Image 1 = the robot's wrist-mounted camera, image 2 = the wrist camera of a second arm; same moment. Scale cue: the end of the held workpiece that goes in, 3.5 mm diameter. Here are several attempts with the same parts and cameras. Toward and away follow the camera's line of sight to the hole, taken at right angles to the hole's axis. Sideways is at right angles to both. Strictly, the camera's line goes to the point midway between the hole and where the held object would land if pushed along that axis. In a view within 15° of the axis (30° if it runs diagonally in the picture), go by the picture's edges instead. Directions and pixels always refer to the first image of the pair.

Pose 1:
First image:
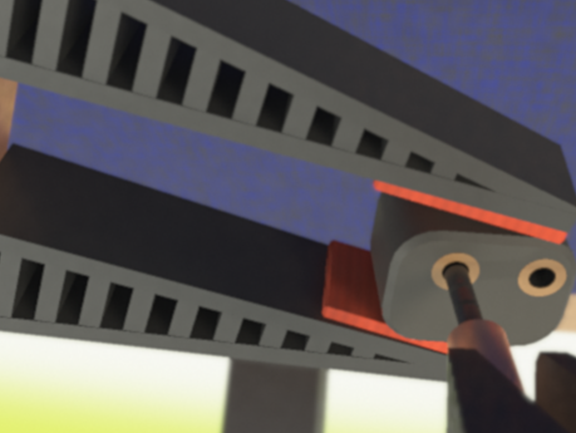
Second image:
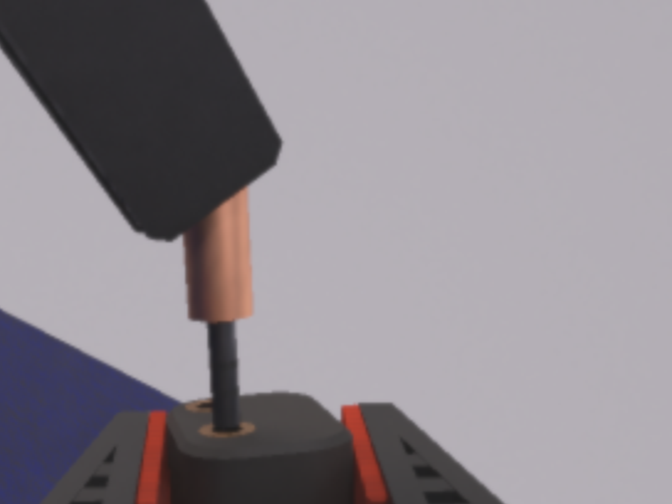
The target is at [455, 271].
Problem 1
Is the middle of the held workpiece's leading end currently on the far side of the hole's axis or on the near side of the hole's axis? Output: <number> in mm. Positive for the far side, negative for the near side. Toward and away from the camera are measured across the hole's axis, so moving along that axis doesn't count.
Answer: 0.0

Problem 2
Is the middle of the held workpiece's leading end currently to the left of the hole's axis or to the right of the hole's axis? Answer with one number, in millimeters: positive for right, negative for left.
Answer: 0.0

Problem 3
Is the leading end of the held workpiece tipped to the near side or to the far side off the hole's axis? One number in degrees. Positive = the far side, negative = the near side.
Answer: 0.0

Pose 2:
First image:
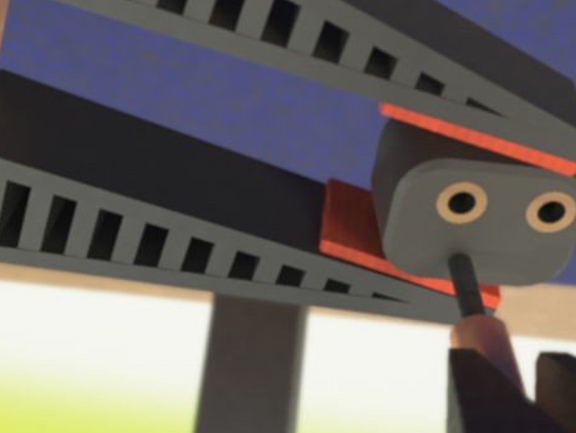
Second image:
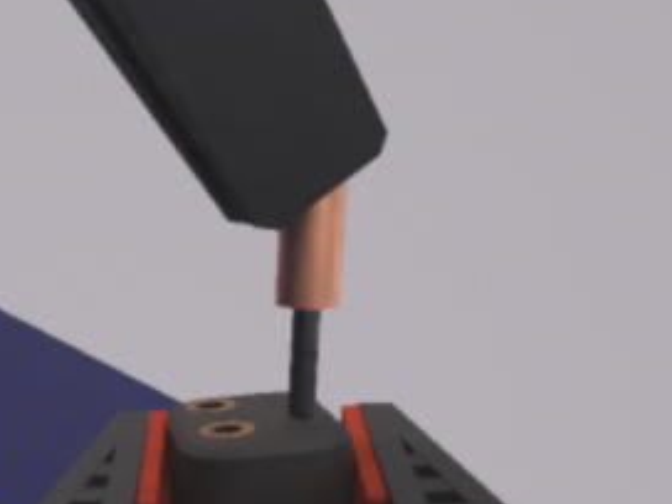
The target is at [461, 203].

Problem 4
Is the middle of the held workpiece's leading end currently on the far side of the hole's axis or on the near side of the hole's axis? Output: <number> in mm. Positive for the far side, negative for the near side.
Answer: 9.5

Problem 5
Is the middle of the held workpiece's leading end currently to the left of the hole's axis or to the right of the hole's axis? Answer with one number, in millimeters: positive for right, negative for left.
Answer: -2.9

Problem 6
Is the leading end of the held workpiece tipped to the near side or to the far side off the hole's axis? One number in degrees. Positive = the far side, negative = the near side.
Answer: -4.7
